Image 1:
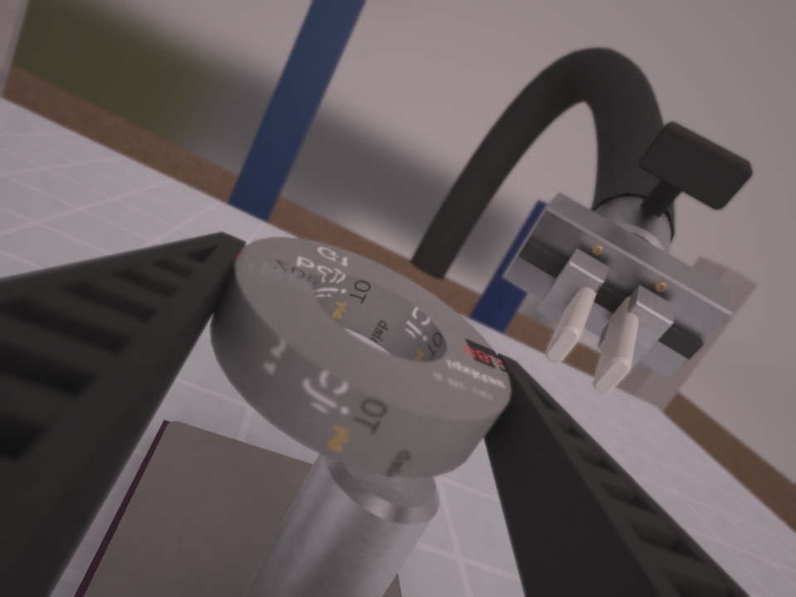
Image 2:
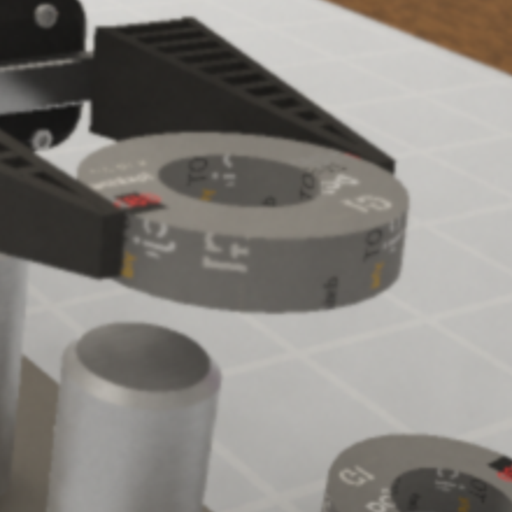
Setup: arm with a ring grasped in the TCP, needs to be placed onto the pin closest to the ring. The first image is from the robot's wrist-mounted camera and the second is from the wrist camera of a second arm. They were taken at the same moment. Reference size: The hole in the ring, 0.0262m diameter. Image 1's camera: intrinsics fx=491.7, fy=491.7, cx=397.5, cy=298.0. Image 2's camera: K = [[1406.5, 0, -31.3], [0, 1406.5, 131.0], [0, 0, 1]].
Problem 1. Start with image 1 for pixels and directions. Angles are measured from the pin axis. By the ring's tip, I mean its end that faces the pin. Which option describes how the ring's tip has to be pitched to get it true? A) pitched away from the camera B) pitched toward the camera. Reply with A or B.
B

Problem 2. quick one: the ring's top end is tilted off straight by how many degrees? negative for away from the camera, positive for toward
+5°

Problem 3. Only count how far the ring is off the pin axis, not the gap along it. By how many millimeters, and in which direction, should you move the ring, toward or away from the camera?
4 mm away from the camera

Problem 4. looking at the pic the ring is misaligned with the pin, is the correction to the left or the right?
to the right

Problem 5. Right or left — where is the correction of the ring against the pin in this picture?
Right

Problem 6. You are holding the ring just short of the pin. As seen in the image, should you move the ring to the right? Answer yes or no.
Yes
